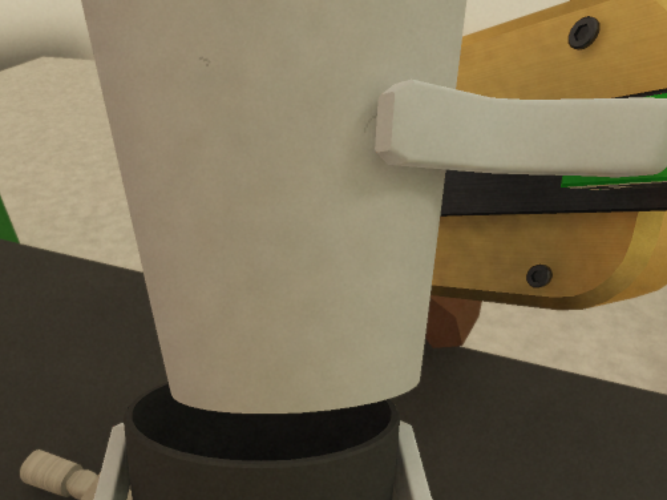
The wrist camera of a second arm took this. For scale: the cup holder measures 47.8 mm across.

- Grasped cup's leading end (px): (292, 380)
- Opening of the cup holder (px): (261, 404)
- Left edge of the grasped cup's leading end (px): (173, 387)
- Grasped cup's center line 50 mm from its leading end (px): (275, 69)
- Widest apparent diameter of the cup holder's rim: 258 px
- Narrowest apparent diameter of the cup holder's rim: 91 px
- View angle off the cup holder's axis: 70°
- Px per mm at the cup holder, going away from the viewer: 1.8
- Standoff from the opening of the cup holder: 5 mm
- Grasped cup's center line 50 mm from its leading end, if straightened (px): (297, 56)
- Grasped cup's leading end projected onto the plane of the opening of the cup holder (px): (291, 406)
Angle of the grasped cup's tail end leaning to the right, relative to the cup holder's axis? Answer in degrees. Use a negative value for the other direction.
-4
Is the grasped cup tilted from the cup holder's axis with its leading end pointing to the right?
Yes
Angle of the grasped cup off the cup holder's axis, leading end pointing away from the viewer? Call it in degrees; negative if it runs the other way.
-5
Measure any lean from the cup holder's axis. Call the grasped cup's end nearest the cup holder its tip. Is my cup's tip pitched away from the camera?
No.
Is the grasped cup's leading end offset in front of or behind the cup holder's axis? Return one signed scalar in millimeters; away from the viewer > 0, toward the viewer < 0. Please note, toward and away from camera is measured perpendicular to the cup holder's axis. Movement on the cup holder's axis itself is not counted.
-1
